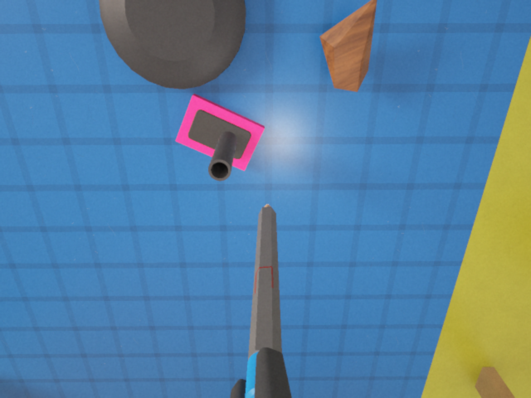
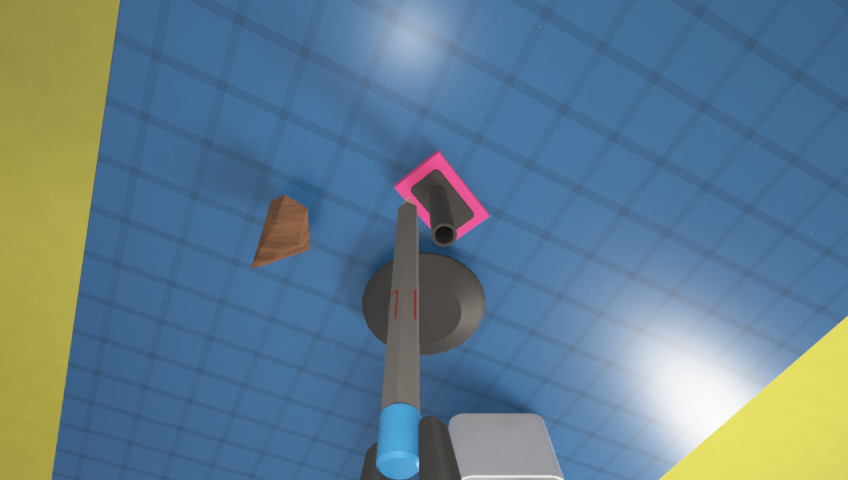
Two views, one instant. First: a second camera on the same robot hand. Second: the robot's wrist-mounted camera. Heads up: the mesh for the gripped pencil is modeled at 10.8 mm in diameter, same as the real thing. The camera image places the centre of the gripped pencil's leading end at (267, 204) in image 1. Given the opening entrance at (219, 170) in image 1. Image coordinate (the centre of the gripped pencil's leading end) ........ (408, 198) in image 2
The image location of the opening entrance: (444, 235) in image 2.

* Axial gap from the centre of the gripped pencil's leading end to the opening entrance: 17 mm
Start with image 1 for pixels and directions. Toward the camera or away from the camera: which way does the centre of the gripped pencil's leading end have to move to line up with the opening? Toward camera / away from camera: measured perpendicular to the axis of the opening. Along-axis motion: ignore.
Toward
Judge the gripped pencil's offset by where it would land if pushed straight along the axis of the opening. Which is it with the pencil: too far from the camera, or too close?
Too far from the camera, 14 mm.
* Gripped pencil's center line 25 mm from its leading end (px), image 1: (267, 220)
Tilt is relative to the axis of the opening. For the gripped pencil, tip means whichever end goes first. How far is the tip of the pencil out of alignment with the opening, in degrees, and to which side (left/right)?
2 degrees, right
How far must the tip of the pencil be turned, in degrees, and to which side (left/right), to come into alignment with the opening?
2 degrees, left
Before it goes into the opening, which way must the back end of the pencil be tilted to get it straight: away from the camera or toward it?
The back end must be tilted 5° away from the camera.
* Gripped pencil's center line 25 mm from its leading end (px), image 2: (407, 220)
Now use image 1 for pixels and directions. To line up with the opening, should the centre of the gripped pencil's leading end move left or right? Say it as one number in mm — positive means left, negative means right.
34
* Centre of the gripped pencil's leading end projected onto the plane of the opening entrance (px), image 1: (266, 193)
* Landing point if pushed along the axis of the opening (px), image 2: (408, 188)
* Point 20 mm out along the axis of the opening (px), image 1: (216, 181)
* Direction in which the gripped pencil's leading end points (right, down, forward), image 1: [0.02, -0.37, 0.93]
